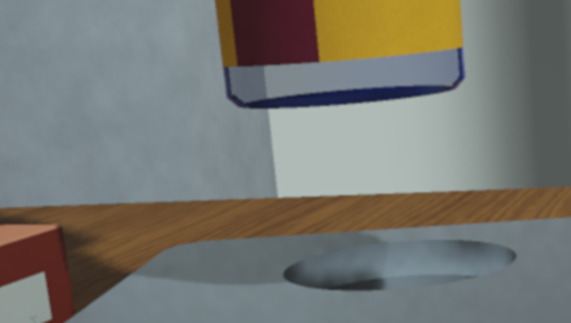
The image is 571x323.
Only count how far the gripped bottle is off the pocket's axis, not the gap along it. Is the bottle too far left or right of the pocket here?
left

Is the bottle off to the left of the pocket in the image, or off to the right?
It's off to the left.

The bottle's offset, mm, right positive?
-8 mm
